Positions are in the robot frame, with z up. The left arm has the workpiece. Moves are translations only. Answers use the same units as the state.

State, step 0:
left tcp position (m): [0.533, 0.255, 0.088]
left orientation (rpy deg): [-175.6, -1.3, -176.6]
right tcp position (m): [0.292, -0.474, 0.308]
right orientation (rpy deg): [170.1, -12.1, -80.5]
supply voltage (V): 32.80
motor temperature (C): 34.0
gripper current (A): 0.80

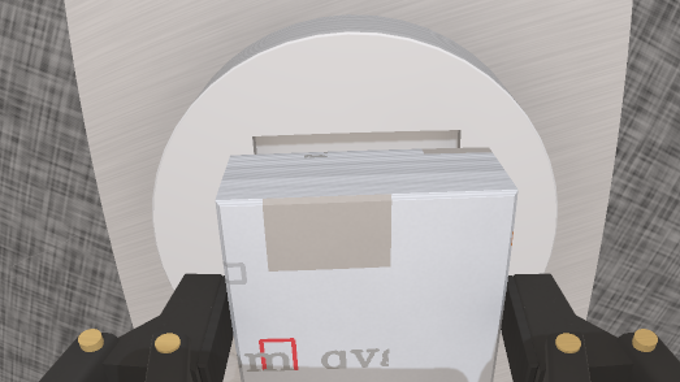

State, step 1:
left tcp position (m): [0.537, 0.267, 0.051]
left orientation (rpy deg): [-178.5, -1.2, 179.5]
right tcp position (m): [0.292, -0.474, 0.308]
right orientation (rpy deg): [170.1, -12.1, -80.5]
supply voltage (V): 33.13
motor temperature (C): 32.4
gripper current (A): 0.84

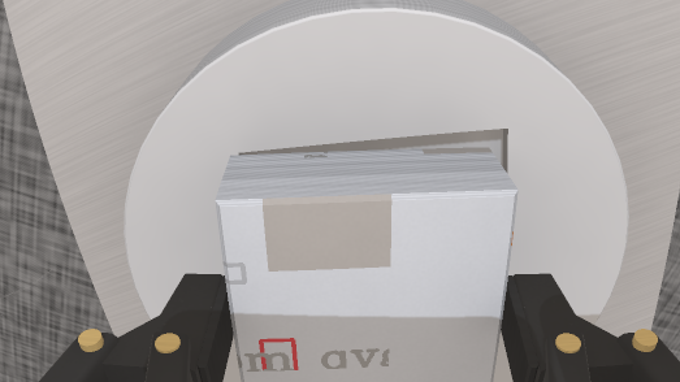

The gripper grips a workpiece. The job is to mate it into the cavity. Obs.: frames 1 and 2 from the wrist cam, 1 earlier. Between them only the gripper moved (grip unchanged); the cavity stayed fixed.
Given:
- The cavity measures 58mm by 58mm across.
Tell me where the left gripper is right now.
[0.537, 0.267, 0.051]
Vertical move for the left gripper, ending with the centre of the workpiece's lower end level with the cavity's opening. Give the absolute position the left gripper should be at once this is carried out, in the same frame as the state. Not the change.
[0.537, 0.267, 0.048]
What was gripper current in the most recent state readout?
0.84 A
